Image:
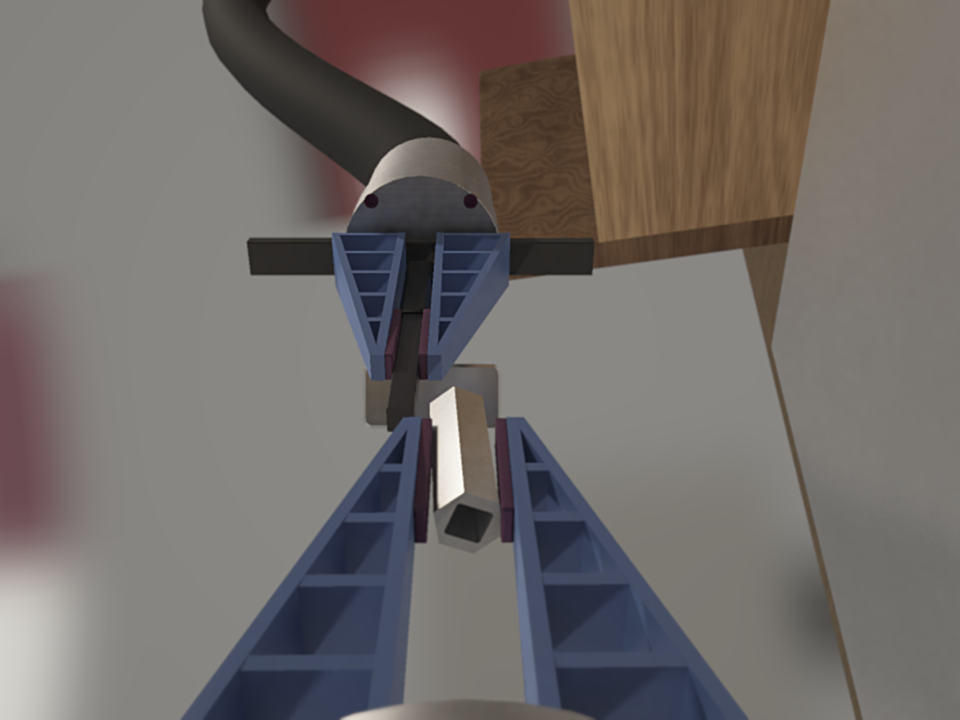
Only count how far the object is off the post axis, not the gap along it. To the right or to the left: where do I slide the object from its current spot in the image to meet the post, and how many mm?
To the left, 12.6 mm
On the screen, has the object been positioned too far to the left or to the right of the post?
It has been positioned too far to the right.
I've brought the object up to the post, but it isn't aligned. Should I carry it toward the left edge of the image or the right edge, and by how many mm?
The left edge, 12.6 mm
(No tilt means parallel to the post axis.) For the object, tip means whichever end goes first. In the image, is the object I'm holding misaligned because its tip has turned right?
No
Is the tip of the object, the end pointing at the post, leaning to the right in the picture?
No
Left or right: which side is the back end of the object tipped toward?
Right
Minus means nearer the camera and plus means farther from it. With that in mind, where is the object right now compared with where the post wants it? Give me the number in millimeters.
-8.9 mm
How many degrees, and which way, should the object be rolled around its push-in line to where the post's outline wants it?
23° counterclockwise.
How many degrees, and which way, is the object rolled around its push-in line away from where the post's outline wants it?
23° clockwise.
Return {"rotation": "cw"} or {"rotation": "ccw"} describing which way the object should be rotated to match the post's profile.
{"rotation": "ccw"}
